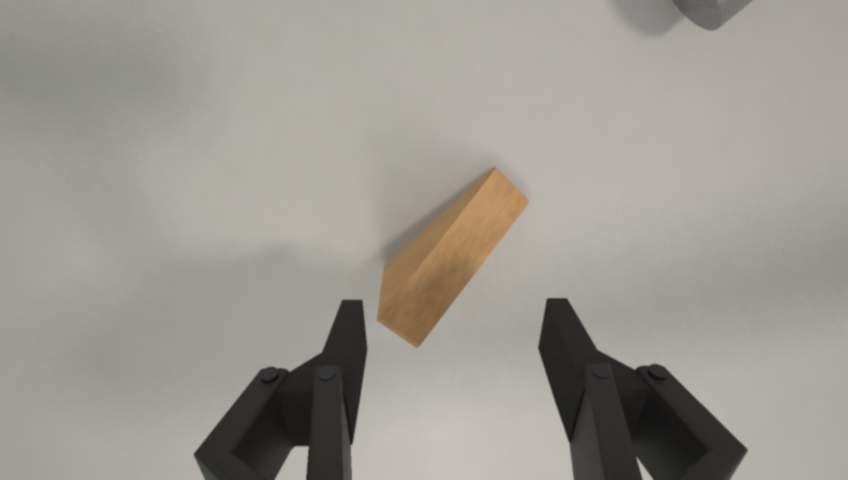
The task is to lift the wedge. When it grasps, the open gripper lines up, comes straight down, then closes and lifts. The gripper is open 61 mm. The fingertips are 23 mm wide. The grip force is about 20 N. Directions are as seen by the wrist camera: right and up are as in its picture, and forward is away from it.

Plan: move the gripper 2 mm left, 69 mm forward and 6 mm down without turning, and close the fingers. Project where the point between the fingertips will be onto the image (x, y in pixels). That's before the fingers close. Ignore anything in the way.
(440, 310)

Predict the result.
It slips out as the fingers close.
